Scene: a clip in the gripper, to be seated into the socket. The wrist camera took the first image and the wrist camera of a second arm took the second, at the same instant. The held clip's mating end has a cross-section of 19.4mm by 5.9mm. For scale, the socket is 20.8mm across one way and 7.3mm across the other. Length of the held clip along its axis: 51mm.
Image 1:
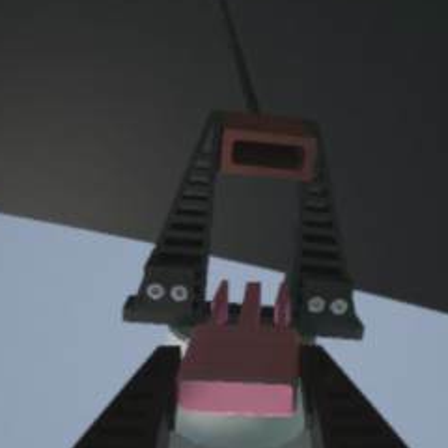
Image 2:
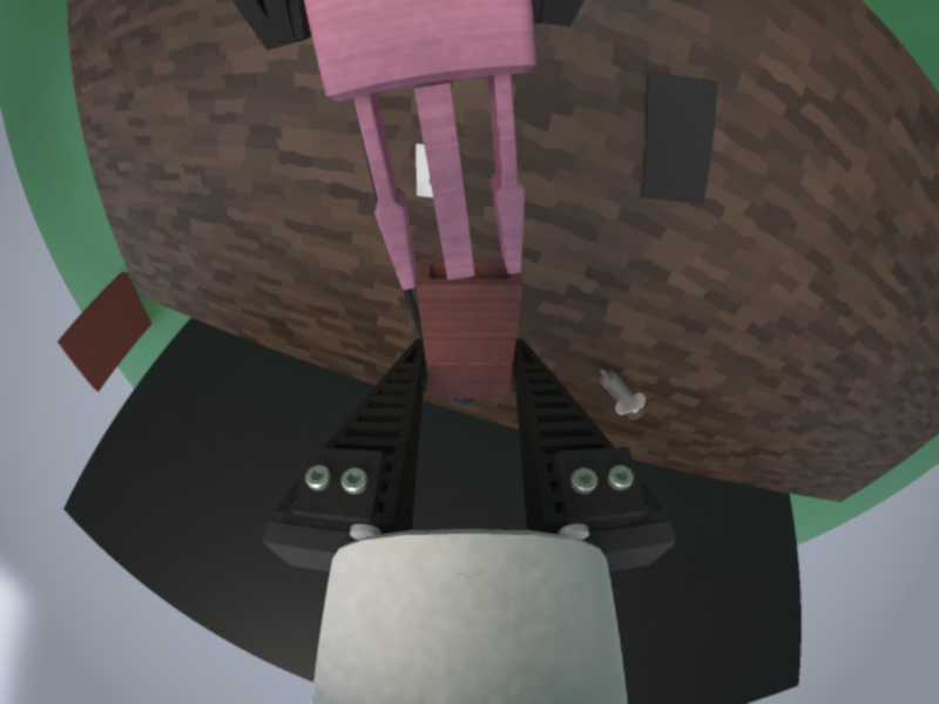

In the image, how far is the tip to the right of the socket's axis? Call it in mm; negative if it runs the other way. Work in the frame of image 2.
-1.8
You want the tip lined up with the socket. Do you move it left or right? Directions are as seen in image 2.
right
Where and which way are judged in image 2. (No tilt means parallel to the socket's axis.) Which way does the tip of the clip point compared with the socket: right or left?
Right
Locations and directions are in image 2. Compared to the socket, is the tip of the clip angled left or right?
Right.
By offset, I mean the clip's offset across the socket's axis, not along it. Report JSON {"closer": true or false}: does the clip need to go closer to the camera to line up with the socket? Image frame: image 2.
{"closer": false}
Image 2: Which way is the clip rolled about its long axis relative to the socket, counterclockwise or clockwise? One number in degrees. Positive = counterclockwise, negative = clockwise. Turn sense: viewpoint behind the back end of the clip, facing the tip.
5.7
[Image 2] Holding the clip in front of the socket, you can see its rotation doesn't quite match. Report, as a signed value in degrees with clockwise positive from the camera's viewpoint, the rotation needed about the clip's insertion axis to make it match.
+5.7 degrees
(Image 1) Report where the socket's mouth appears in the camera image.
(268,155)
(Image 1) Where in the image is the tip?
(254,291)
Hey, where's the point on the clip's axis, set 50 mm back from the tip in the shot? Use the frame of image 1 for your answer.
(236,396)
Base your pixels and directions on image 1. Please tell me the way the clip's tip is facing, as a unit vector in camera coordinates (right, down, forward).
[0.09, -0.49, 0.87]
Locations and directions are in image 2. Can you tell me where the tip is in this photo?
(460,269)
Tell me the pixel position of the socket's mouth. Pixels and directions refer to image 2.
(469,270)
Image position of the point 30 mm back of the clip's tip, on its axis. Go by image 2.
(428,62)
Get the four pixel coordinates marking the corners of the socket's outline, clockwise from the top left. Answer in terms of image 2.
(430,263), (508,263), (511,279), (427,279)
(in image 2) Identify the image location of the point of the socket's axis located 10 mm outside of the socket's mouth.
(469,236)
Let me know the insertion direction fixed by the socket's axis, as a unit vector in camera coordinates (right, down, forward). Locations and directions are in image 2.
[0.00, 0.68, 0.74]
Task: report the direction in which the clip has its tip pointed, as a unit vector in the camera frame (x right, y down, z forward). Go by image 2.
[0.11, 0.67, 0.73]
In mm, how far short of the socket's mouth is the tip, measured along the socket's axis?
22.7 mm
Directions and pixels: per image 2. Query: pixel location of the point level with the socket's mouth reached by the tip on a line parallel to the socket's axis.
(462,367)
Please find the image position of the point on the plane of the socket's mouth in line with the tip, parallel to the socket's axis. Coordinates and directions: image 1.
(251,260)
